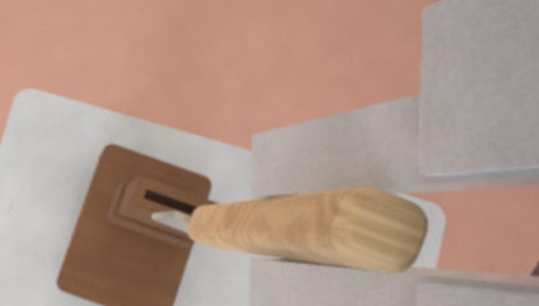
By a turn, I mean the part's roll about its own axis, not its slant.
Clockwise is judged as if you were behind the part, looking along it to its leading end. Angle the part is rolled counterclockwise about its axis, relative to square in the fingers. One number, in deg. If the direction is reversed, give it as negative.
-20
